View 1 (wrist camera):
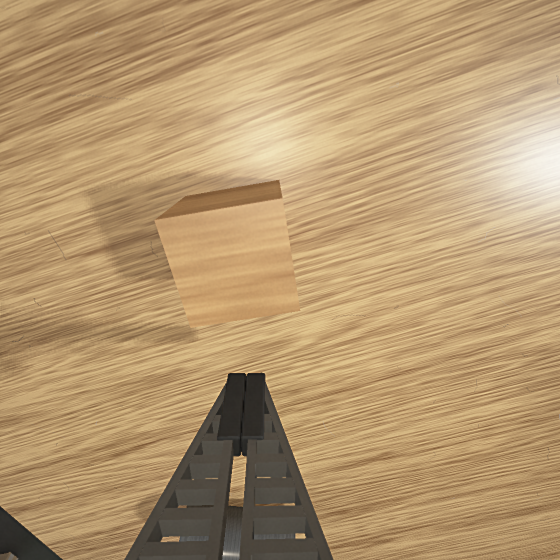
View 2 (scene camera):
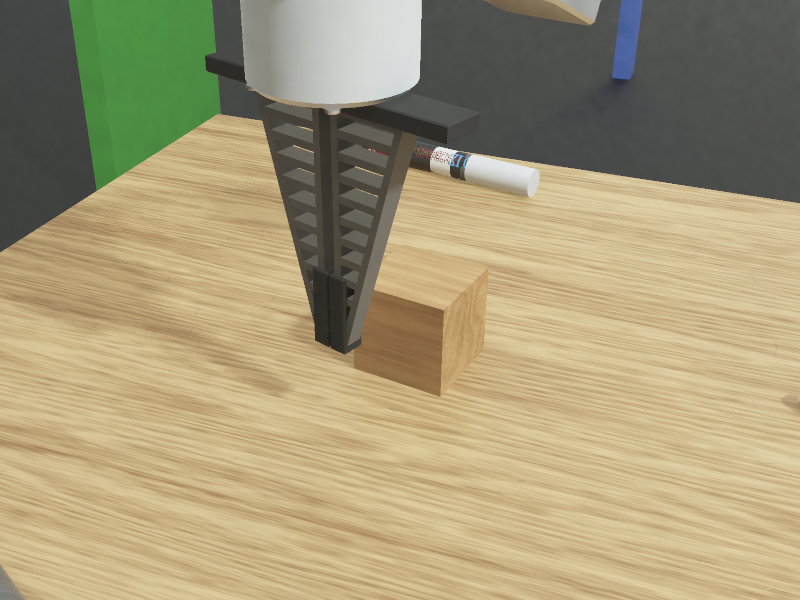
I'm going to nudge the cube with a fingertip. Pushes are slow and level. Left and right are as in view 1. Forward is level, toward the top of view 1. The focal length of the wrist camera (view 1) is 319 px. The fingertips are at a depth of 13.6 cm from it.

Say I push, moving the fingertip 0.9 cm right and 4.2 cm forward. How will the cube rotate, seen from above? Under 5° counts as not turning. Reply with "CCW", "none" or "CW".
CCW

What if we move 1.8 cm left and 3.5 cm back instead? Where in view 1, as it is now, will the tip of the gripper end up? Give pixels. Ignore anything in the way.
(212, 439)

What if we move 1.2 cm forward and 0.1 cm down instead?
(245, 355)

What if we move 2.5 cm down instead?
(250, 345)

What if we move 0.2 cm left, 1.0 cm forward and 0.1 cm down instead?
(240, 362)

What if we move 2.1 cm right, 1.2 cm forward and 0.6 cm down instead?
(296, 349)

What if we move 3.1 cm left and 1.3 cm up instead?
(163, 407)

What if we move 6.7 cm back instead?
(252, 481)
